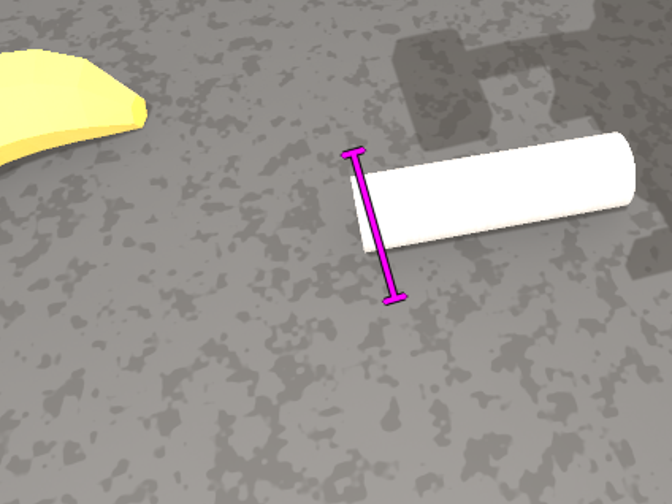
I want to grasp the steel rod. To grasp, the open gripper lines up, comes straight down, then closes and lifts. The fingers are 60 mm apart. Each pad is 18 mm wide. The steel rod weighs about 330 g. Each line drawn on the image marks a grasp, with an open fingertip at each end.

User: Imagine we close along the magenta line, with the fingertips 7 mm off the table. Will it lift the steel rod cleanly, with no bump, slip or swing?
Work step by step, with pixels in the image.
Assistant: Open fingertips: (353, 152) and (394, 298)
Way in: clear.
The fingers overlap it by 17 mm from their tips.
Width at the pads: 24 mm
Once gripped, the pads press on it head-on.
Weight: about 330 g
Center of mass: (491, 191), 40 mm horizontally from the middle of where it's gripped
The pads can hold that.
Answer: Yes
